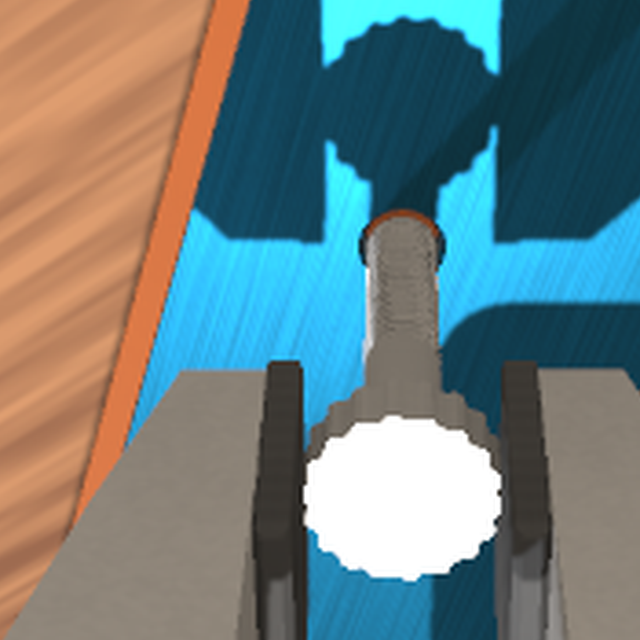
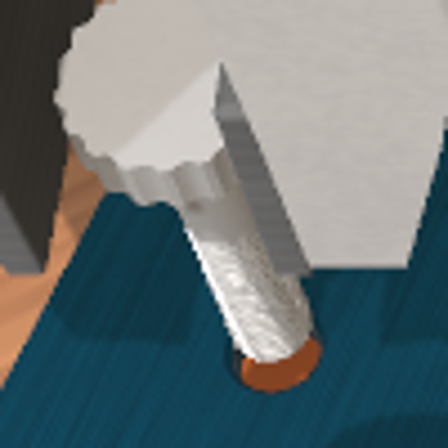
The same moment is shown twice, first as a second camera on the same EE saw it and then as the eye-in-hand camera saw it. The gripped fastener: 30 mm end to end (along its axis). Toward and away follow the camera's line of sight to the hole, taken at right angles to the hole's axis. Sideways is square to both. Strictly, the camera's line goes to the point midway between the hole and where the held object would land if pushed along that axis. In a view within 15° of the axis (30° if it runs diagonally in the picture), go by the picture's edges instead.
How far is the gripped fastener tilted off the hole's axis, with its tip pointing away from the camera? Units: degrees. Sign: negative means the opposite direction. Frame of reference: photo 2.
0
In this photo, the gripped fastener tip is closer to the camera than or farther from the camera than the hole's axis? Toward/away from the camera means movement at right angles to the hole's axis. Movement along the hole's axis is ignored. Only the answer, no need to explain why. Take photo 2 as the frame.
farther
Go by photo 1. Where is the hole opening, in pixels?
[402, 247]
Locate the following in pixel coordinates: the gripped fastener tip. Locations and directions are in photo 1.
[402, 246]
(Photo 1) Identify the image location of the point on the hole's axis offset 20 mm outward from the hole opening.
[402, 407]
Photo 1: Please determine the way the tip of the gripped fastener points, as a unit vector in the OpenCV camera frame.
[0.00, -0.57, 0.82]
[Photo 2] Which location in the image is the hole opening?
[275, 347]
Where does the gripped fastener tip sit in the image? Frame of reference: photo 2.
[272, 327]
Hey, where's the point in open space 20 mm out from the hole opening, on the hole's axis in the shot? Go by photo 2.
[210, 188]
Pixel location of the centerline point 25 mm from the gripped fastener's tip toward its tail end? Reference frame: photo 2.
[188, 117]
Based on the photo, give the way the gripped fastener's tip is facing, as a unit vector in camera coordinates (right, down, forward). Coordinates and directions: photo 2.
[0.00, 0.55, 0.84]
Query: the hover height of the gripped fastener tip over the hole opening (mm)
1.2 mm
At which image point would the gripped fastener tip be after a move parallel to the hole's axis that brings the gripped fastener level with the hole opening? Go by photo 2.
[276, 336]
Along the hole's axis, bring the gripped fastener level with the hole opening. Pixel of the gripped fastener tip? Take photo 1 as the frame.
[402, 237]
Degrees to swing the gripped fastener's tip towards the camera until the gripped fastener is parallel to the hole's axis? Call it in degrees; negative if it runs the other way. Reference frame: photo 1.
0
